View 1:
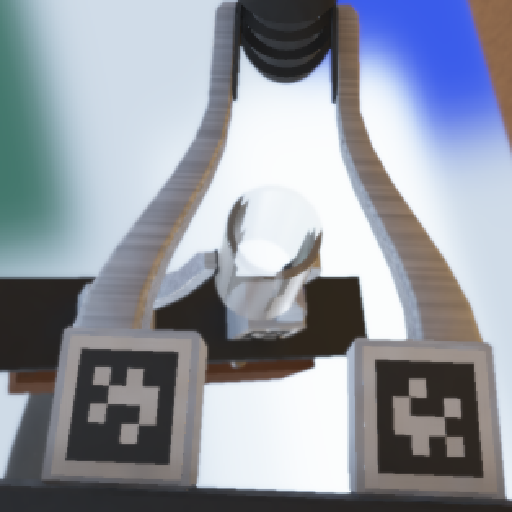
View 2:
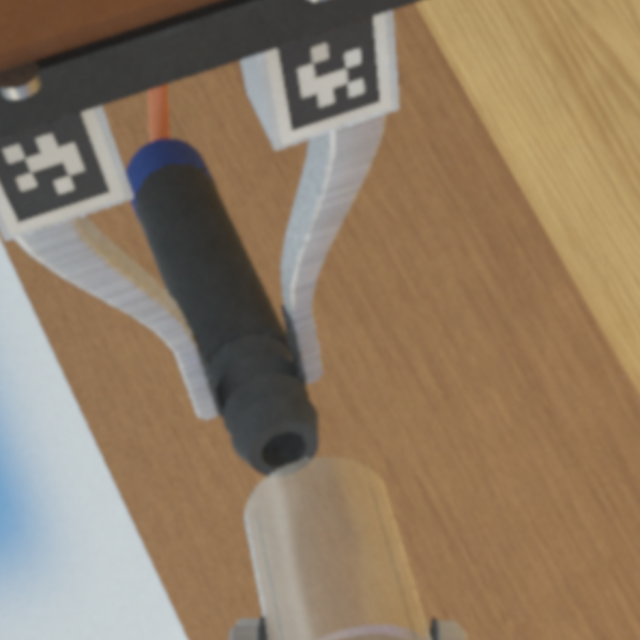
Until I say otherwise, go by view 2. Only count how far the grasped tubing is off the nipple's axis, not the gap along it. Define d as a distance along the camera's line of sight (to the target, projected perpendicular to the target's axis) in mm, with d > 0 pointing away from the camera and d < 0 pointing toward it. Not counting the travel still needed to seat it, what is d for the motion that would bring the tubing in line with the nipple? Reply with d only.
19.8

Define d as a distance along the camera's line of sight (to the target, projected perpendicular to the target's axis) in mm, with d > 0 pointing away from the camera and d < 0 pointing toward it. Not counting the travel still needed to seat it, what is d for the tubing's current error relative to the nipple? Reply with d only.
-19.8

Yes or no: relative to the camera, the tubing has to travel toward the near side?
No

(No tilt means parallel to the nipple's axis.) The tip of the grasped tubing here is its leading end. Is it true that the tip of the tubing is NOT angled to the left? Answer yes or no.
yes

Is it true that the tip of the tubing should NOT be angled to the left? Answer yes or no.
no

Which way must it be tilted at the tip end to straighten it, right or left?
left
